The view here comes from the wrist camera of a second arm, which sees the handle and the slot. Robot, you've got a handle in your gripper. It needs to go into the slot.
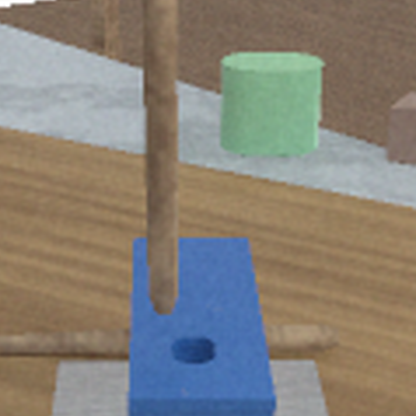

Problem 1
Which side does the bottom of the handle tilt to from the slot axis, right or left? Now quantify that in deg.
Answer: Right, 1 deg
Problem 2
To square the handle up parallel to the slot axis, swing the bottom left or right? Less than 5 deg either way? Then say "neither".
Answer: neither
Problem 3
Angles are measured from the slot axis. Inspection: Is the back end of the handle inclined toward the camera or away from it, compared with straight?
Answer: The back end is inclined 5° toward the camera.
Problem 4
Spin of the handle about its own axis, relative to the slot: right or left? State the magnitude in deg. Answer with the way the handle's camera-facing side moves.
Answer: Hard to tell from this view: somewhere between 19 deg left and 14 deg right. I'd look again from closer, or from another side.
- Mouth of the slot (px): (193, 349)
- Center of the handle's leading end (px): (163, 308)
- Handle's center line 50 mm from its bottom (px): (159, 39)
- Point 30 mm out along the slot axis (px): (196, 196)
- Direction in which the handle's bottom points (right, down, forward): [0.03, 0.81, 0.59]
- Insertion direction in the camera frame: [0.01, 0.86, 0.52]
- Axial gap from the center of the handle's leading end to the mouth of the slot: 7.8 mm
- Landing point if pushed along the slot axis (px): (163, 346)
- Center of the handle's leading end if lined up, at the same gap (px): (194, 311)
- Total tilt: 5 deg
